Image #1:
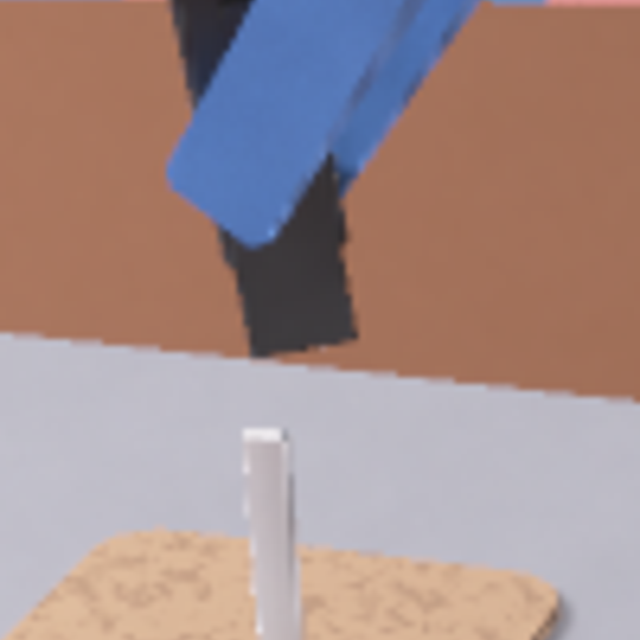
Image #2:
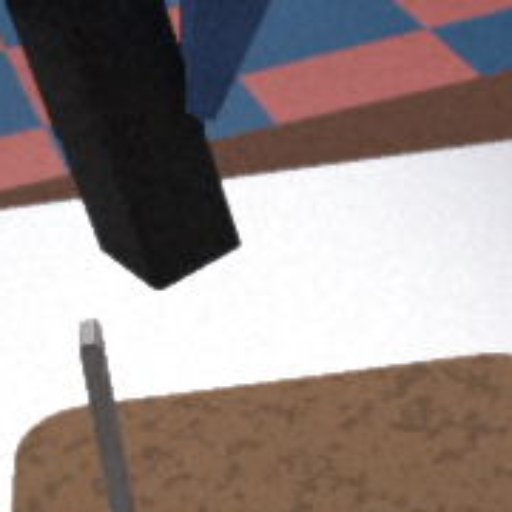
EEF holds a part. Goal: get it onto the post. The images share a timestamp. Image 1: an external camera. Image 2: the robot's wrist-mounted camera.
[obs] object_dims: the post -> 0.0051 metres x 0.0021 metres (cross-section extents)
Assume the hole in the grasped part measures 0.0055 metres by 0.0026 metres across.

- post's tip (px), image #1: (265, 431)
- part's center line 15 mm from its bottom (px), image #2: (118, 103)
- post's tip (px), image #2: (88, 331)
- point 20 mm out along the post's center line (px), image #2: (52, 143)
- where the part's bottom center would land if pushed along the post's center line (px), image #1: (306, 400)
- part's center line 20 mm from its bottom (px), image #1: (272, 176)
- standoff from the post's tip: 0.0085 m
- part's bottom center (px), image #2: (170, 248)
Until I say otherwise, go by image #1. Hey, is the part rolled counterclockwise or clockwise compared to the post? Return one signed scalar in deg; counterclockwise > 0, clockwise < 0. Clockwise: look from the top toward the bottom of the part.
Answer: 27
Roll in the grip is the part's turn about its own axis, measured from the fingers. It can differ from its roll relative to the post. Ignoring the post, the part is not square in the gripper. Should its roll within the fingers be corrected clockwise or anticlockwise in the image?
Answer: Clockwise
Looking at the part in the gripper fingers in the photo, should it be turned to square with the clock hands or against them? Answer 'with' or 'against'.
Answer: with
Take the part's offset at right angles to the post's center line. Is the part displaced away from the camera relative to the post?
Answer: Yes
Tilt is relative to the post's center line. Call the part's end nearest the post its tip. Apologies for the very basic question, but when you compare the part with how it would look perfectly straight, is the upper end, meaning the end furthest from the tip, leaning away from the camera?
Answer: No
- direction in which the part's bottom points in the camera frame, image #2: [0.31, 0.86, 0.40]
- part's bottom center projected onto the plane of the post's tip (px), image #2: (182, 327)
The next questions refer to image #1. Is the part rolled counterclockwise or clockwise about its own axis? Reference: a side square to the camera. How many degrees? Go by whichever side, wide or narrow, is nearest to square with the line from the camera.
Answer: Hard to tell from this view: somewhere between 19 degrees clockwise and 9 degrees counterclockwise. I'd look again from closer, or from another side.
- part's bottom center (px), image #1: (301, 331)
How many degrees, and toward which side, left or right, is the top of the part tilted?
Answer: 6 degrees, left
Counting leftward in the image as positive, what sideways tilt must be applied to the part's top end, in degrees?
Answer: -6°
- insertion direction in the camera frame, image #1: [0.02, 0.91, 0.42]
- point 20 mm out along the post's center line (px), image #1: (252, 264)
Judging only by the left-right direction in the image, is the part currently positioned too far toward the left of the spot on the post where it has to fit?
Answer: No
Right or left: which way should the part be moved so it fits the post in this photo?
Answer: left
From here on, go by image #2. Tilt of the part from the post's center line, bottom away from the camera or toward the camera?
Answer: toward
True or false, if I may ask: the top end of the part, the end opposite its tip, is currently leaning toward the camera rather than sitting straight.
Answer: False
